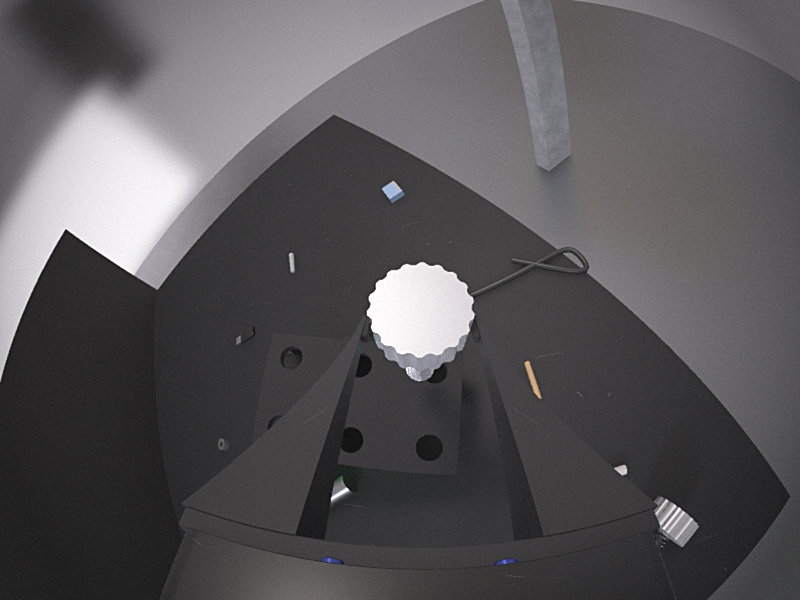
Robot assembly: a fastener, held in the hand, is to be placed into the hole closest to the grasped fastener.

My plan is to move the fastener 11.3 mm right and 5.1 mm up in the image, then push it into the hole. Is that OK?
Not yet. Tilt the fastener's back end 3 deg down in the image, pivoting on its tip. Then make that move, and slide it straight in.

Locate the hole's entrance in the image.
(434, 370)

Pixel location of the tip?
(420, 368)

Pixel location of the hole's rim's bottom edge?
(434, 383)

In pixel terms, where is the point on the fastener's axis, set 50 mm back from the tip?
(420, 341)

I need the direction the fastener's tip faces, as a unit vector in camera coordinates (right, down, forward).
[0.01, 0.48, 0.88]

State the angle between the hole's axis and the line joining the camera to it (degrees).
14 deg

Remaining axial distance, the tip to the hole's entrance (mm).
Unclear when looking along the axis: probably 12 to 39 mm. A side view would settle it.

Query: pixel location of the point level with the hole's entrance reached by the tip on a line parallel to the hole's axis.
(420, 377)

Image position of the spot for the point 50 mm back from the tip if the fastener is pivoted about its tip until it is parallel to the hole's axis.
(419, 345)

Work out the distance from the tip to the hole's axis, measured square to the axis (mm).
12.4 mm
